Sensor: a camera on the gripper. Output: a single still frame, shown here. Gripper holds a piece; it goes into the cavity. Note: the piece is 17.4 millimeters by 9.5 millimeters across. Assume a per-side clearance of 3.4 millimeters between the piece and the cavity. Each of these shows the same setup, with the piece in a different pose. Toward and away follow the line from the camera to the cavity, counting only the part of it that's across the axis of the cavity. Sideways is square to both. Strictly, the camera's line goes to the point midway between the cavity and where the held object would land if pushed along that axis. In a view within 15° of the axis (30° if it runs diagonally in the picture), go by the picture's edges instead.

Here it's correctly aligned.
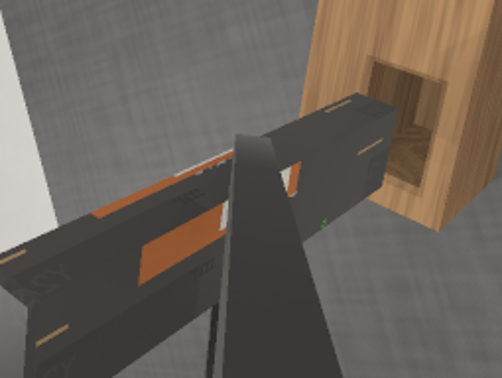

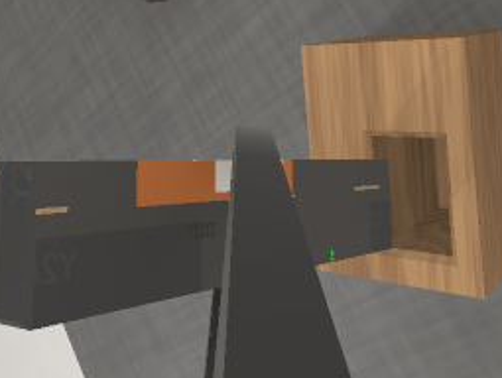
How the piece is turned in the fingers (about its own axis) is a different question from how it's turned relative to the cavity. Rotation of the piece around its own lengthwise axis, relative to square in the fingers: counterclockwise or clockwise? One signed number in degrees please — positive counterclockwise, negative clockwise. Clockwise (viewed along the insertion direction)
+23
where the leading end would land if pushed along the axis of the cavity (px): [387, 193]

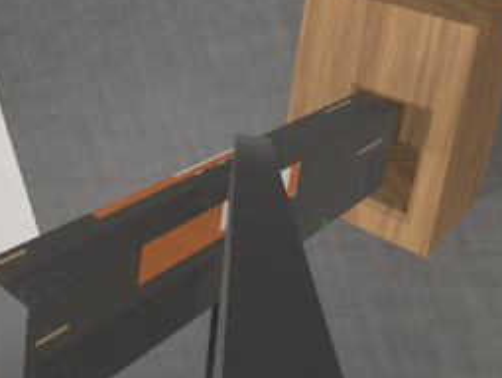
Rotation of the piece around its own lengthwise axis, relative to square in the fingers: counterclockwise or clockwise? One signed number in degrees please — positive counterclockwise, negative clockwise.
0
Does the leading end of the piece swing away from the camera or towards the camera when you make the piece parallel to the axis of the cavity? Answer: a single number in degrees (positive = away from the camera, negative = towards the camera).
0
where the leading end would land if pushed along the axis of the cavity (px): [385, 128]

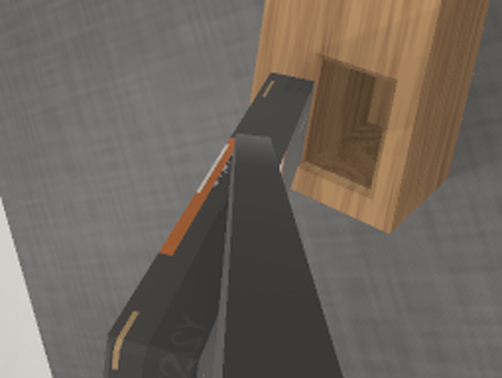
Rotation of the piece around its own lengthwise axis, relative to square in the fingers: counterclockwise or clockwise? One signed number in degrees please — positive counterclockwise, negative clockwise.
0
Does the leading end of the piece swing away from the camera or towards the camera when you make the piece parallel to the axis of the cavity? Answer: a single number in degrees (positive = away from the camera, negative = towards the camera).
-16
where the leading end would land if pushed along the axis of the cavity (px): [295, 109]

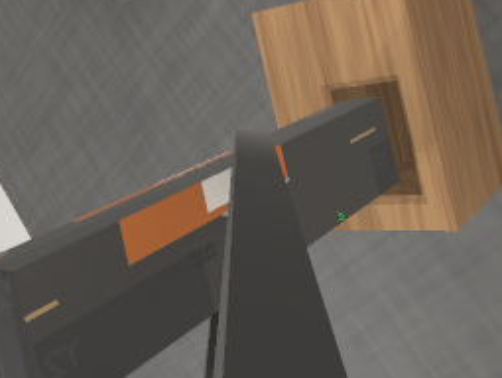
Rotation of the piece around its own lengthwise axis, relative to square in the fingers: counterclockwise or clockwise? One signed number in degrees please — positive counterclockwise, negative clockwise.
+26
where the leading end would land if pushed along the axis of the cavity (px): [380, 134]

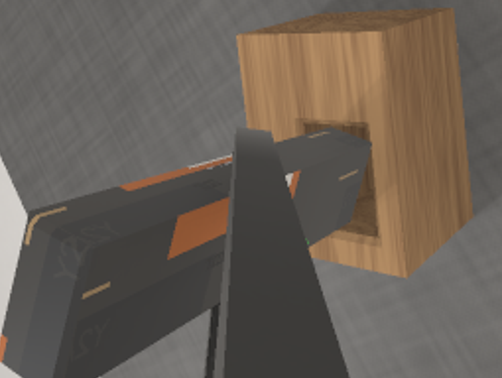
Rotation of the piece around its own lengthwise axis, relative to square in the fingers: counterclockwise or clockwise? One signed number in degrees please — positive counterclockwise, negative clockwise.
-1
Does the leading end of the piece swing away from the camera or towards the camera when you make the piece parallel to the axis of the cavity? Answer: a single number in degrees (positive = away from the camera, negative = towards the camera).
-14
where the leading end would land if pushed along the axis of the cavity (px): [348, 169]

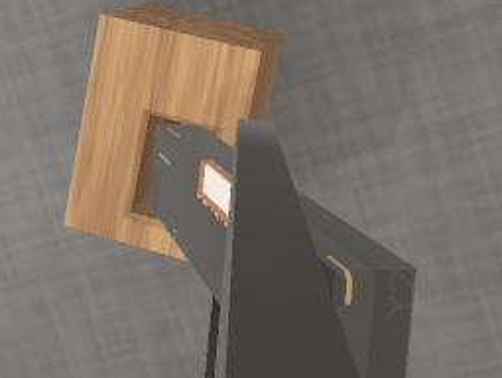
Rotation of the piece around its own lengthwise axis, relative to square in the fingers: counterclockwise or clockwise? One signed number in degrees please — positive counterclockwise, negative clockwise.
-2
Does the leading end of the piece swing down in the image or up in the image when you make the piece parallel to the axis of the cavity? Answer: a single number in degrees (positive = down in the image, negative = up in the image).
-4
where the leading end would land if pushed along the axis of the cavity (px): [183, 153]
